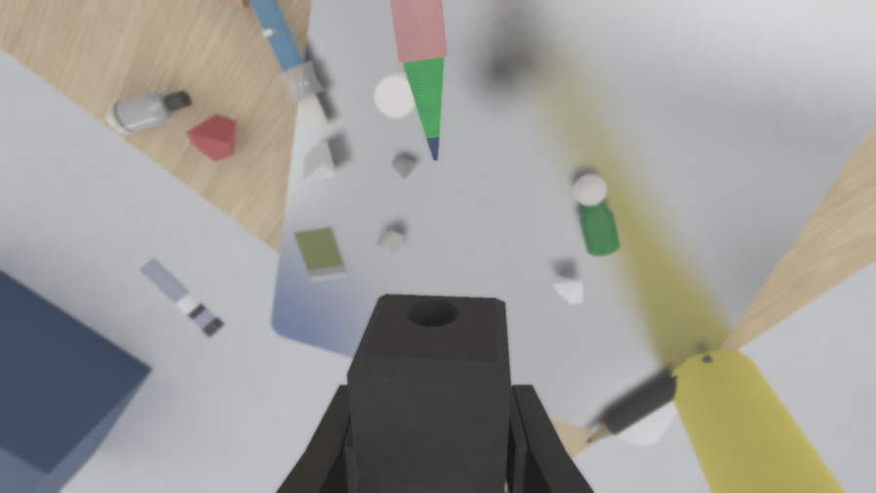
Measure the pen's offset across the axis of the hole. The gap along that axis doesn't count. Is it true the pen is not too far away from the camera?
No
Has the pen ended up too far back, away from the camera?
Yes
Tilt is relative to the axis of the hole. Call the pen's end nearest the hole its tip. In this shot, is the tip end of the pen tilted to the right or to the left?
It's tilted to the right.
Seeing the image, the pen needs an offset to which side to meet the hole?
The left
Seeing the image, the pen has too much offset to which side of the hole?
The right
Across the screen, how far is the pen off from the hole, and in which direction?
0.8 mm to the right
